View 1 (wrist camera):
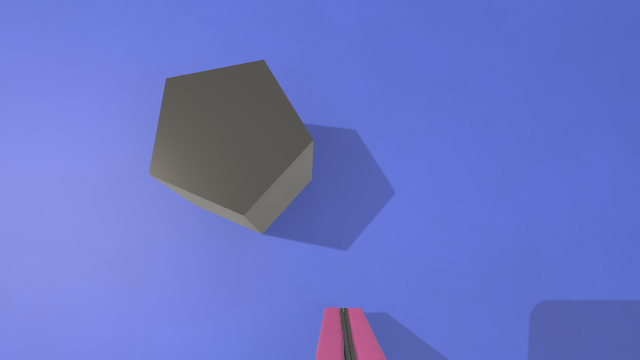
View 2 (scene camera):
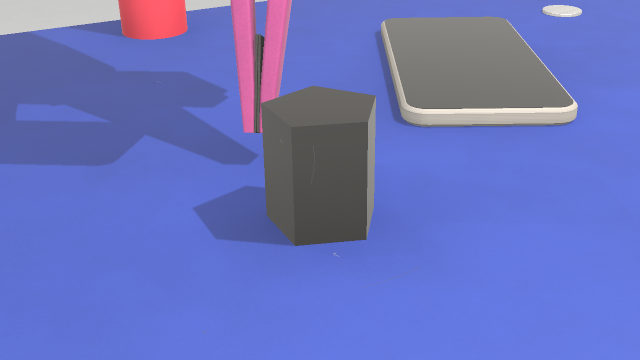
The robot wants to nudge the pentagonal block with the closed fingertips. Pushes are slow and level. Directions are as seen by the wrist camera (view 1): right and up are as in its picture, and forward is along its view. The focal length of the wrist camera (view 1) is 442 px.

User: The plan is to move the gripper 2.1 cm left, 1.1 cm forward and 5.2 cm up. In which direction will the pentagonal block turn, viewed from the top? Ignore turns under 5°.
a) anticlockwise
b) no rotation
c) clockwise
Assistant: a

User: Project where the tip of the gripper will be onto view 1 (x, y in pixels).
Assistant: (270, 140)
